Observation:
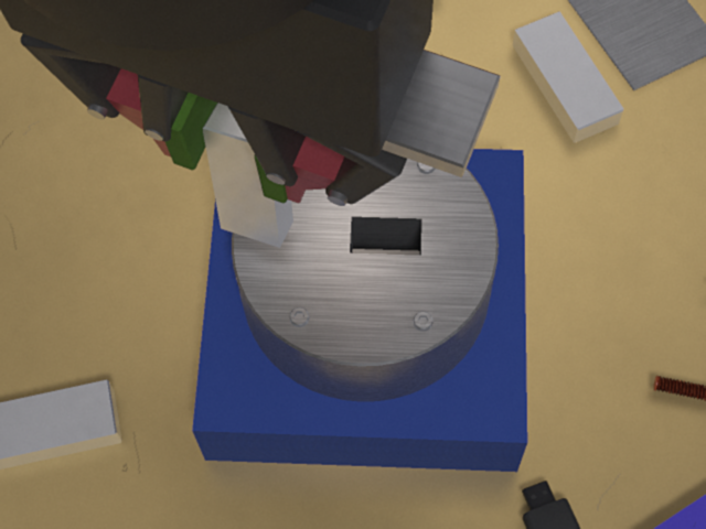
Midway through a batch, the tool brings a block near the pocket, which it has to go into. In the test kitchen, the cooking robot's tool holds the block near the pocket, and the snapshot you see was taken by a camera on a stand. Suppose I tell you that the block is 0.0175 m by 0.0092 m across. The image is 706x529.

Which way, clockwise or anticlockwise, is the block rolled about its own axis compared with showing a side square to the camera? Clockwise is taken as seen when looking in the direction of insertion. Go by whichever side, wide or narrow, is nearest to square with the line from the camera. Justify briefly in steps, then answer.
Across its lower end, its midline runs from (229,217) to (285,235)
Square to the camera, that would run from (227,230) to (287,221)
So it's rolled about 31° clockwise
Final answer: Clockwise

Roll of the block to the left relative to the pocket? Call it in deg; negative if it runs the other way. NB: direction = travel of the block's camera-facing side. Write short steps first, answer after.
Across its lower end, its midline runs from (229,217) to (285,235)
Matched to the pocket, that would run from (227,225) to (287,226)
So it's rolled about 19° to the left
Final answer: 19

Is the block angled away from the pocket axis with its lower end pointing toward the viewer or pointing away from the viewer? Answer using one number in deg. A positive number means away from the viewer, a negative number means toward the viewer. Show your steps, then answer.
If it were straight, the block would be seen about 27° from end-on
It's seen about 35° from end-on
Its rear end leans 35 - 27 = 8° away from the viewer, so its lower end points toward the viewer
Final answer: -8

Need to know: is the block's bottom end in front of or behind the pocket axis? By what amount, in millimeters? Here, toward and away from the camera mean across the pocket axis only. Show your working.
Lower end at (257,226), pocket at (385,235)
Gap along the axis ≈ 3.8 mm
Pushed straight in, it lands at (258,232)
Its miss has a component of 15.1 px away from the viewer
Scale that way ≈ 3.27 px/mm
Offset = 15.1 / 3.27 = 4.6 mm
Final answer: Behind, 4.6 mm

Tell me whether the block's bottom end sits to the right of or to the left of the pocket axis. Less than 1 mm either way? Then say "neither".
Left
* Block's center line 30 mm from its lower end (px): (247,159)
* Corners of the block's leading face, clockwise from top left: (236,205), (291,223), (279,247), (223,228)
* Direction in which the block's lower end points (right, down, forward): [0.02, 0.54, 0.84]
